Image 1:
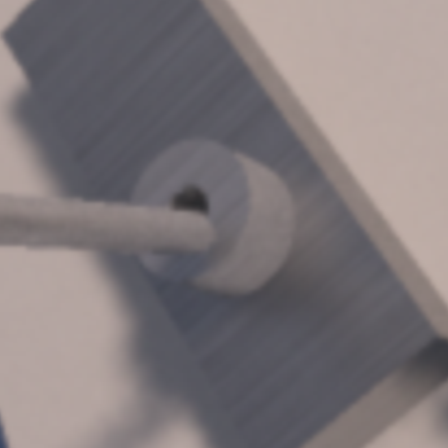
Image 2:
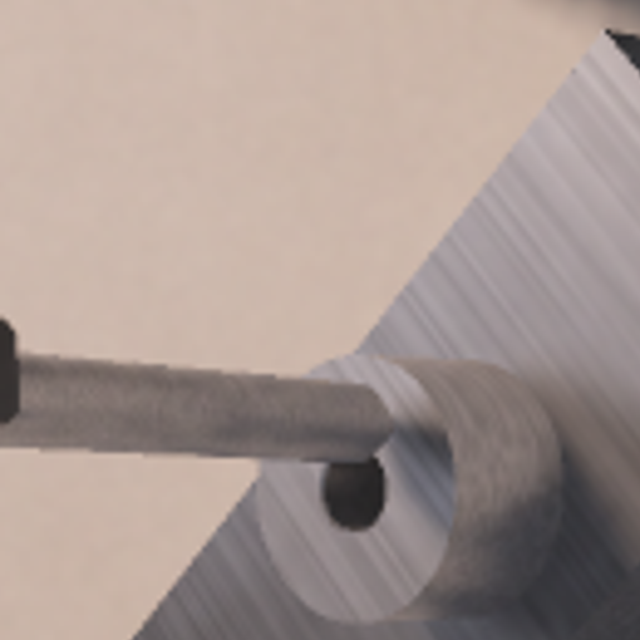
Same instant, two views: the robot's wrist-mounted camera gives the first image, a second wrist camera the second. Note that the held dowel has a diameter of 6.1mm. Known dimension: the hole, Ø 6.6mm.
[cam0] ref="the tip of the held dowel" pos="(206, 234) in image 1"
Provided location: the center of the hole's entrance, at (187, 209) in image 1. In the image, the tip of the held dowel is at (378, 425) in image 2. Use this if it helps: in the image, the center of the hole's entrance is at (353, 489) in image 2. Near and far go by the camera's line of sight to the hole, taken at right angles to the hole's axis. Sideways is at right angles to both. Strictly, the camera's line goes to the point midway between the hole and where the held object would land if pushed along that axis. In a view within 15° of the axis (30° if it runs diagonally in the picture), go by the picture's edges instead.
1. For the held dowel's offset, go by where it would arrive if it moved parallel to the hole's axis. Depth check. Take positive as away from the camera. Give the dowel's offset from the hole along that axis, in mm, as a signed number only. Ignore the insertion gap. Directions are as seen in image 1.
-5.9
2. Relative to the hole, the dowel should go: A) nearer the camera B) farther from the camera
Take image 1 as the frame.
B
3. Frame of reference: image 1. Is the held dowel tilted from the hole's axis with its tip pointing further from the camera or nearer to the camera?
further
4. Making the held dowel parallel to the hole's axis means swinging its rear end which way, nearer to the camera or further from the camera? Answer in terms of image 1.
further
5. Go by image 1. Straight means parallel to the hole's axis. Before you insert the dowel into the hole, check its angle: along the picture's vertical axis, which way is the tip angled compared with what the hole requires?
Up
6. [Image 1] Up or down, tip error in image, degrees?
Up 10°
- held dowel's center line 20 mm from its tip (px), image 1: (126, 228)
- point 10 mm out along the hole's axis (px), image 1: (149, 192)
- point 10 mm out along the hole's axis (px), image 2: (262, 489)
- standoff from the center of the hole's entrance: 1.5 mm
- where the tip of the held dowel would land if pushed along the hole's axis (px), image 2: (392, 425)
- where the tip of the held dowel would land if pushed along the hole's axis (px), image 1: (212, 237)
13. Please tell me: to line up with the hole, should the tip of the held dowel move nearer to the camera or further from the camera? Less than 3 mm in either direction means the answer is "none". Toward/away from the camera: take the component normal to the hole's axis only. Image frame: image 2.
further
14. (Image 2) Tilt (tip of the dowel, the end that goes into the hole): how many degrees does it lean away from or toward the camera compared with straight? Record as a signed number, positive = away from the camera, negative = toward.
11°
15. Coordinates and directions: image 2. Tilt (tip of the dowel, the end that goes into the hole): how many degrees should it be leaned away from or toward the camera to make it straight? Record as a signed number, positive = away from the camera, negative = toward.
-11°
